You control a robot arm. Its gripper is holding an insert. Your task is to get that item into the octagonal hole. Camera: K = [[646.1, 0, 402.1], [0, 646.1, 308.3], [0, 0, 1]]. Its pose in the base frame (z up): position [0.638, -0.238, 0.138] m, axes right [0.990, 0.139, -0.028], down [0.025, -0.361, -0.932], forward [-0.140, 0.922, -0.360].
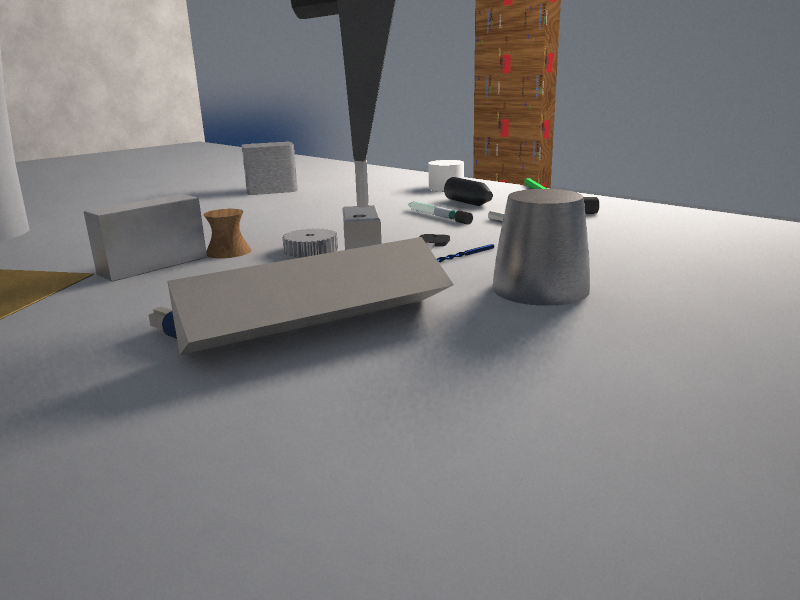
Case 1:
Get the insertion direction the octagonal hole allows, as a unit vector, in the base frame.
[0.00, 0.00, -1.00]
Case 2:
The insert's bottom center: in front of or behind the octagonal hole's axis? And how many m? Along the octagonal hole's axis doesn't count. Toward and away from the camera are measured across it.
Can't tell exactly from this view: probably between 0.0040 m in front and 0.0090 m behind. I'd look again from closer, or from another side.
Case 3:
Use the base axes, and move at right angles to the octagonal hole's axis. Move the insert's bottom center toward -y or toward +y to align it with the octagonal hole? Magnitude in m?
Can't tell exactly from this view: probably between 0.0070 m -y and 0.0030 m +y. A closer look or another angle would help.
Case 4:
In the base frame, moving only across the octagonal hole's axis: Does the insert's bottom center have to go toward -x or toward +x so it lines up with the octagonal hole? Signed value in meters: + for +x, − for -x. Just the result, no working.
-0.0025
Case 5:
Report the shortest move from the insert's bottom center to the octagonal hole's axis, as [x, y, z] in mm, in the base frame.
[-2.5, -0.8, 0.0]
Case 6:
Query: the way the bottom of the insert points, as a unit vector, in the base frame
[0.00, 0.00, -1.00]
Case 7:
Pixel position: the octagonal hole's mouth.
(359, 216)
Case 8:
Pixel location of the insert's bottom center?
(362, 206)
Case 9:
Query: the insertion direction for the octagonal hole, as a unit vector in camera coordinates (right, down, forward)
[0.03, 0.93, 0.36]
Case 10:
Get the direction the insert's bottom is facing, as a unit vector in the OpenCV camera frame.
[0.03, 0.93, 0.36]
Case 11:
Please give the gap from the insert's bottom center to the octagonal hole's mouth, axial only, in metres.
0.0067
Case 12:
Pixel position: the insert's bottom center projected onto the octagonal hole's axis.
(359, 206)
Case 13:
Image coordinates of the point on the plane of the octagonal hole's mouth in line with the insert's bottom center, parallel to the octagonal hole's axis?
(363, 215)
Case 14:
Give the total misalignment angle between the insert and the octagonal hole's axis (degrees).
0.0
